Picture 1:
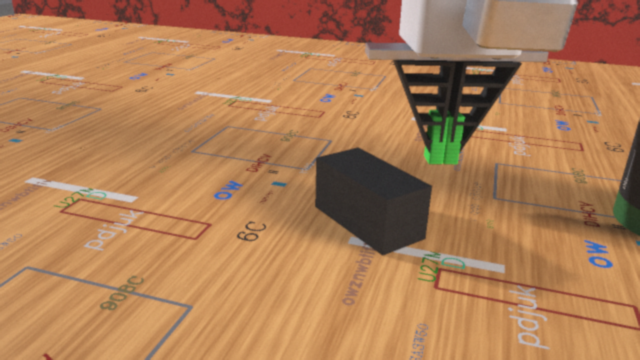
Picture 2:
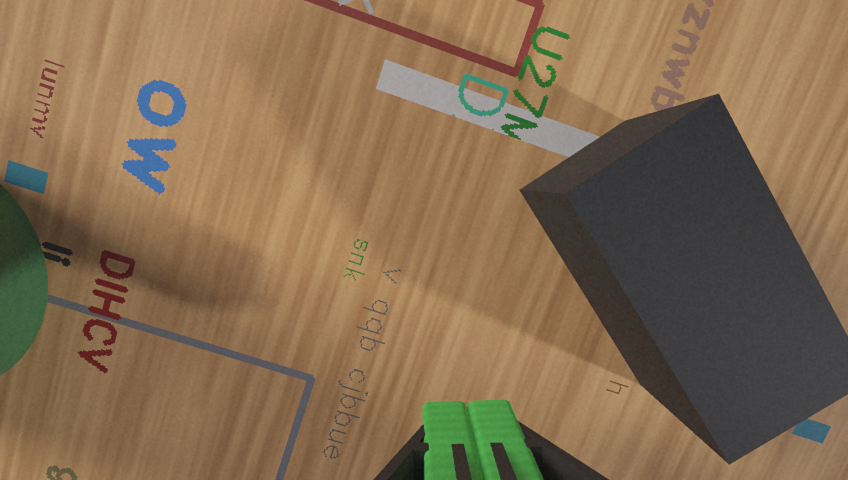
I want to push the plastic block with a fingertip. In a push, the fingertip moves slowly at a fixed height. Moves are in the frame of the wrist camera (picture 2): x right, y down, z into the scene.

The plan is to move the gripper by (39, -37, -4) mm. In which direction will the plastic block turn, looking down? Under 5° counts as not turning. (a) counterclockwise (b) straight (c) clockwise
c
